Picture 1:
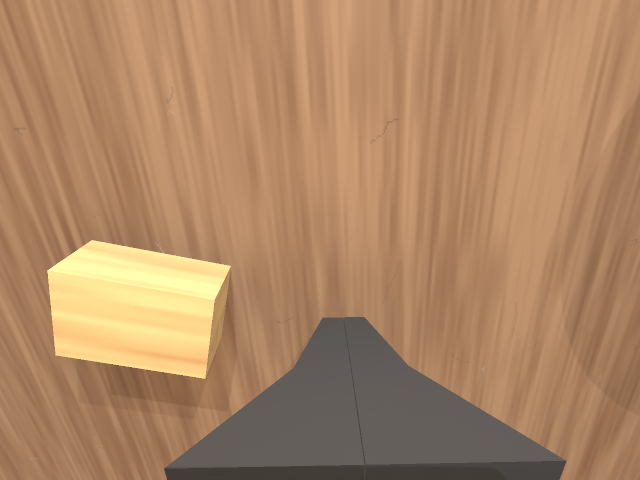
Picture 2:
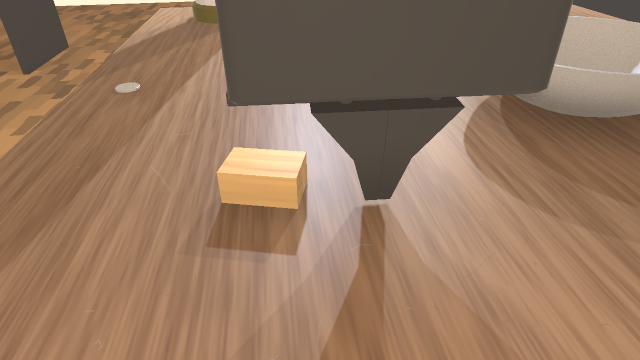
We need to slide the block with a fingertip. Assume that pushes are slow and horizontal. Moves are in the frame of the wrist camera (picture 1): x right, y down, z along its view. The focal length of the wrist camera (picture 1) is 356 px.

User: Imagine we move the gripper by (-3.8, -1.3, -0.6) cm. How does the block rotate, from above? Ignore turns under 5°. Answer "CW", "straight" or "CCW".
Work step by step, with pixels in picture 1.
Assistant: The push goes from (343, 335) to (205, 292).
In picture 1, it goes mostly left.
The center of mass is at (147, 308). Projected to the push's height, it's at (153, 300).
The push's line passes above the center of mass.
Pushing left, above the center of mass, turns it counterclockwise.
Answer: CCW

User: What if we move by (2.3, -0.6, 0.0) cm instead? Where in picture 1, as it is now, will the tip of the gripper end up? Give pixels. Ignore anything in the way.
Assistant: (421, 316)
